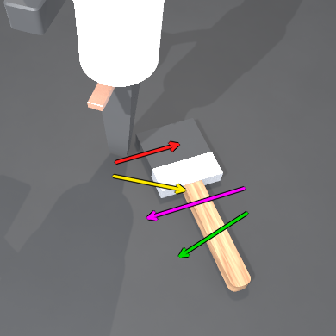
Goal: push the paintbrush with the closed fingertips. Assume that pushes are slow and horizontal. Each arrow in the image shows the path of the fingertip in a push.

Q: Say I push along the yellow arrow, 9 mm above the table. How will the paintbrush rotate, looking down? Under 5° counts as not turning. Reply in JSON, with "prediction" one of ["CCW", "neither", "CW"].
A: {"prediction": "CCW"}

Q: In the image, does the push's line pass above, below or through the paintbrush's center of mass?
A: Below it

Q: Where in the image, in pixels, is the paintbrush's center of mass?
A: (189, 181)
